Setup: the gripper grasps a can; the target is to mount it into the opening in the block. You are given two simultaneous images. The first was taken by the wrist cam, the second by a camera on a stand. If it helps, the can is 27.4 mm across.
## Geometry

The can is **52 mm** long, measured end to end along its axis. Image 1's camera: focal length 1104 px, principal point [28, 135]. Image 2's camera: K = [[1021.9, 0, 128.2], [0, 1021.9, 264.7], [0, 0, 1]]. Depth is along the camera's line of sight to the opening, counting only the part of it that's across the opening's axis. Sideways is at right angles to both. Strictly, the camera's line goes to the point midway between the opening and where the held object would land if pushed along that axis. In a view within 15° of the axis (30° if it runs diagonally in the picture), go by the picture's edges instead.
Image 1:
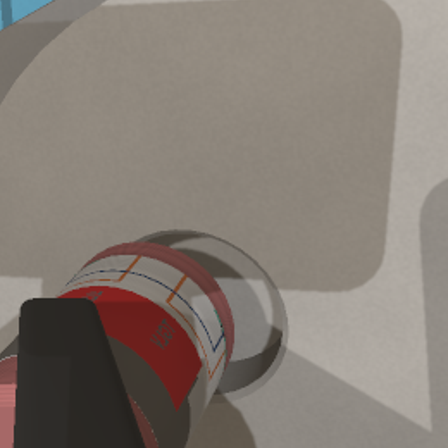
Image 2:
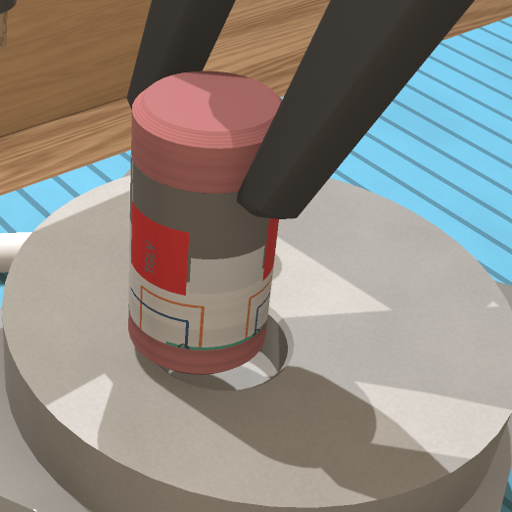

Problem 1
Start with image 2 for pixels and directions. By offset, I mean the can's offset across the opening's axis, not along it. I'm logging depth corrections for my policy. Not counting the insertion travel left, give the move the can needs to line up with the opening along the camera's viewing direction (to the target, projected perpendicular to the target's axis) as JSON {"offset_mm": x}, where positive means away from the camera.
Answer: {"offset_mm": 3}
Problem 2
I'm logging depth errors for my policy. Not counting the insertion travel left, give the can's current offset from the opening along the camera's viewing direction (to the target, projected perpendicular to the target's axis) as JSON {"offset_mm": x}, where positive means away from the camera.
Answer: {"offset_mm": -3}
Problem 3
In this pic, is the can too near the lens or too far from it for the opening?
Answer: Too near
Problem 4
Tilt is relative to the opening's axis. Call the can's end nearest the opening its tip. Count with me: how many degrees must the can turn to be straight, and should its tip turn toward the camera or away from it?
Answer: 3 degrees, away from the camera.
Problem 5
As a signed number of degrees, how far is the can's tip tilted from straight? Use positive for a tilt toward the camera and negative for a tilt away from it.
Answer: +3°
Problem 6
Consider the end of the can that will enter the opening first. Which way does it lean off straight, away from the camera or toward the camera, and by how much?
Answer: Toward the camera, 3°
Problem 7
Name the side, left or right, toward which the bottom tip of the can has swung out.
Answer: right
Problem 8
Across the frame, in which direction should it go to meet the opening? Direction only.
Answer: right
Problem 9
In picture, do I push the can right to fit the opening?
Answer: Yes
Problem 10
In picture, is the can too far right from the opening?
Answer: No
